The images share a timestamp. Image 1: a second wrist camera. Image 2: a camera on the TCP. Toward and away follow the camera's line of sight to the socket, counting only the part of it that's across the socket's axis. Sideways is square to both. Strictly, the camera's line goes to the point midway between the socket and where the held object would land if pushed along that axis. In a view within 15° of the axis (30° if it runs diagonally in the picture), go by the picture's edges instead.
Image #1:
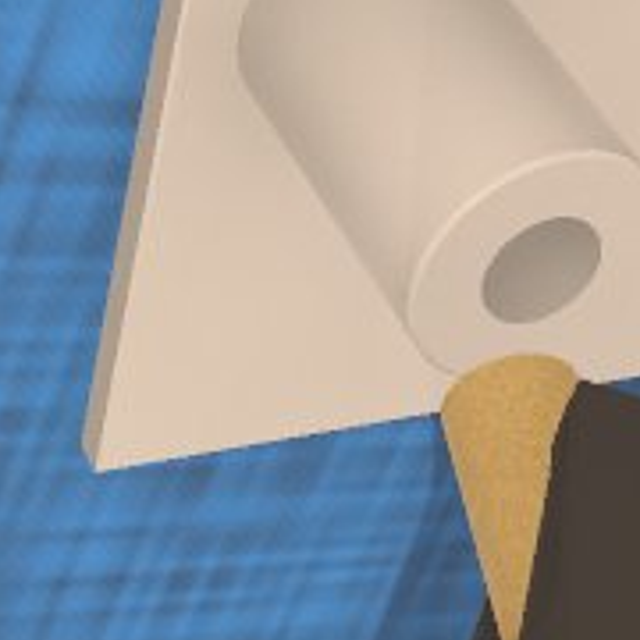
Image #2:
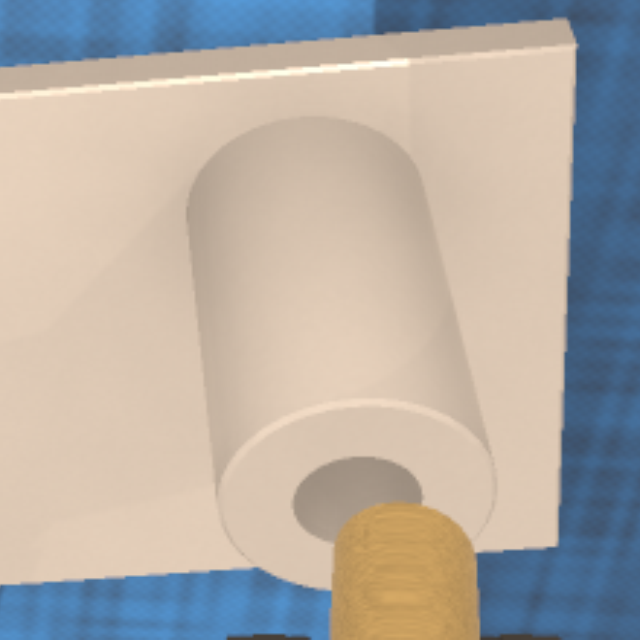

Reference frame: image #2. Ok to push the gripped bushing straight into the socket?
Not yet. Tilt the gripped bushing's back end 7° to the right and 12° further from the camera, pivoting on its tip. Shift the gripped bushing 2.6 mm to the left and 10.0 mm further from the camera. Then push it straight in.
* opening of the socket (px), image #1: [542, 270]
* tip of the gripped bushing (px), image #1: [510, 400]
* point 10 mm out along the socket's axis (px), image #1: [605, 357]
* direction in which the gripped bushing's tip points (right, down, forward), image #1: [-0.28, -0.67, 0.68]
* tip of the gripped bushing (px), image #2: [404, 559]
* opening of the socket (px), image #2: [357, 501]
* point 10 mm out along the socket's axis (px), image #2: [376, 609]
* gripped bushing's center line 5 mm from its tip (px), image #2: [404, 610]
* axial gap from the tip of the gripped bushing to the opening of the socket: 14.0 mm
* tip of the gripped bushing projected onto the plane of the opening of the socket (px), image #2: [374, 407]
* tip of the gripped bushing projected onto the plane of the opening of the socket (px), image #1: [424, 272]
